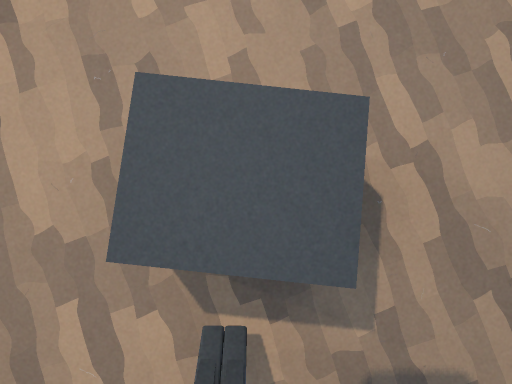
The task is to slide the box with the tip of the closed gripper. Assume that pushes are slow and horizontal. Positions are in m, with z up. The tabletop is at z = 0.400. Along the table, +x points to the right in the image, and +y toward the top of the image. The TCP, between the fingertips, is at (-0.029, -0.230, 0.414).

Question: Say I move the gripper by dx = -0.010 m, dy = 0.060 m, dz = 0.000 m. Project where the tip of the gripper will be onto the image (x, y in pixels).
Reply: (201, 180)

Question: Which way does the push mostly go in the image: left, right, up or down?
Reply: up

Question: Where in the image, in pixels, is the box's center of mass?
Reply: (244, 189)

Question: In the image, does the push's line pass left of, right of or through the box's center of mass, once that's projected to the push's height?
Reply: Left of it

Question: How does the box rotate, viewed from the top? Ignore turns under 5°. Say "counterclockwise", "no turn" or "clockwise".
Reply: clockwise

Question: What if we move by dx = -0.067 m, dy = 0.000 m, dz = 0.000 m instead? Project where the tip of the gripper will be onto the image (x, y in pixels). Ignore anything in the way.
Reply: (50, 333)

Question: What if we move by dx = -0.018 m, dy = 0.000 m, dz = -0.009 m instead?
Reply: (182, 327)

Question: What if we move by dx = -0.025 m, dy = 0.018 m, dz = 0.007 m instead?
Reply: (158, 288)
